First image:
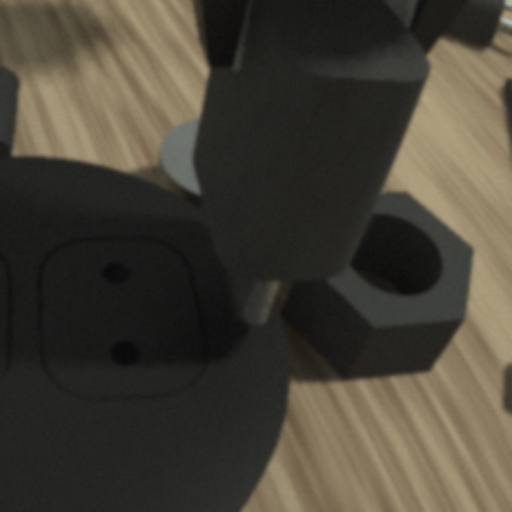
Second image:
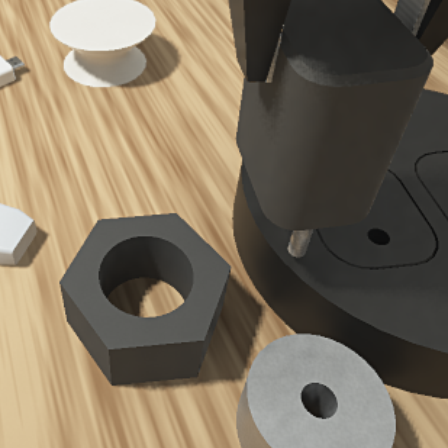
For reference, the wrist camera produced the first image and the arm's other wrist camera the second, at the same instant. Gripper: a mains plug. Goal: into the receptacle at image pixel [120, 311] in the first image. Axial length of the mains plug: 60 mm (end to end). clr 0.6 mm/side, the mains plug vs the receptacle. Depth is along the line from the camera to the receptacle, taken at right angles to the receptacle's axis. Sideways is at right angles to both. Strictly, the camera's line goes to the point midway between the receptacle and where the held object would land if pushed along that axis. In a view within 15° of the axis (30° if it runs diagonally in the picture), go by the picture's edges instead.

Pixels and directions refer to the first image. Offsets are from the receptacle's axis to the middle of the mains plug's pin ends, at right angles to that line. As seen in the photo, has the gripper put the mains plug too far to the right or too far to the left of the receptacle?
It has put it too far to the right.
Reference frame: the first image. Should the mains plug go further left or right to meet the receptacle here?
left
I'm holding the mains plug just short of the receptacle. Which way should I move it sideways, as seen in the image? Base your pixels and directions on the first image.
Left.
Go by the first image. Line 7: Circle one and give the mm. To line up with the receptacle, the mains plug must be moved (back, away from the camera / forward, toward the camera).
Forward, toward the camera, 12 mm
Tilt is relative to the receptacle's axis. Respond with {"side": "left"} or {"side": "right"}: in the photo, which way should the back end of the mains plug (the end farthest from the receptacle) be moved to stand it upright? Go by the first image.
{"side": "left"}
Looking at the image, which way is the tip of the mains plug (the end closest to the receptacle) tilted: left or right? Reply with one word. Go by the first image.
left
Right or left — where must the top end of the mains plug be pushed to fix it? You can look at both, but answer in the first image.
It must be pushed to the left.
